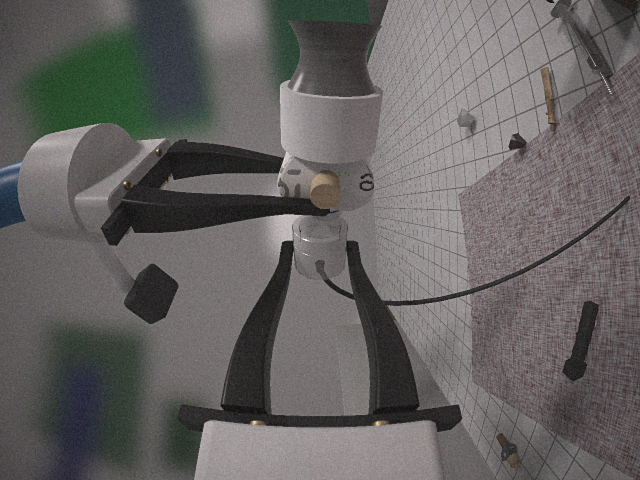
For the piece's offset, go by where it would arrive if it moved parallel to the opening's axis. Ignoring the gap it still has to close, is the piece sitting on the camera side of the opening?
No
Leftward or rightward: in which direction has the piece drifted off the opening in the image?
Rightward
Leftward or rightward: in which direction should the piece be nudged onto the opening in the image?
Leftward
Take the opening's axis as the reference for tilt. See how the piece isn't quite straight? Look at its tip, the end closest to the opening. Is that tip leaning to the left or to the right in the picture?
Left
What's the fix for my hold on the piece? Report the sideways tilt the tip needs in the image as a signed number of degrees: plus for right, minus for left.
2°
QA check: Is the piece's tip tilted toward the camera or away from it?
The tip is tilted 6° away from the camera.
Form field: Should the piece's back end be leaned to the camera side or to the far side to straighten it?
The back end should be leaned 6° to the far side.
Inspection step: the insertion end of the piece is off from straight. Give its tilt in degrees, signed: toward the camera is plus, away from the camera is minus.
-6°
